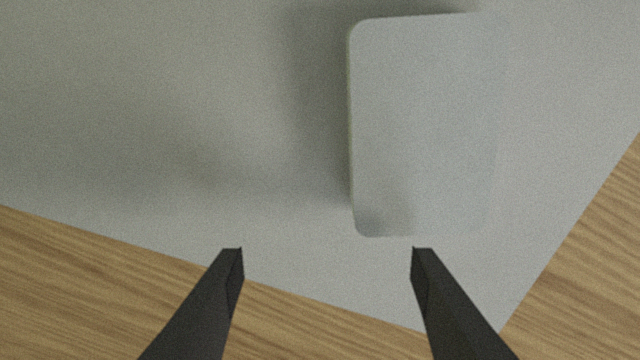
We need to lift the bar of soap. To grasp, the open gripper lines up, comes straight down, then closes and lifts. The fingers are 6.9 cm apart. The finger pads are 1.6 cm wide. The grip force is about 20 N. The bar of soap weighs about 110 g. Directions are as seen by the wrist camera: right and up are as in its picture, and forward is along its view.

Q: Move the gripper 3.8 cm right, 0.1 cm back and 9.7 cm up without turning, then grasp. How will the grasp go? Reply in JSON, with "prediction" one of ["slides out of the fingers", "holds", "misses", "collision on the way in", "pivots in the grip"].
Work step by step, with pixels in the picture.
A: Open fingertips: [334, 27] and [503, 26]
Their height above the table: 0.5 cm
Way in: clear.
The fingers overlap it by 2.1 cm from their tips.
Width at the pads: 5.7 cm
Once gripped, the pads press on it head-on.
Weight: about 110 g
Center of mass: [417, 129], 4.2 cm horizontally from the middle of where it's gripped
The pads can hold that.
Answer: {"prediction": "holds"}

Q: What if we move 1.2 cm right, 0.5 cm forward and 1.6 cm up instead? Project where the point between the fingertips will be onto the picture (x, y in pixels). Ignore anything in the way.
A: [354, 221]
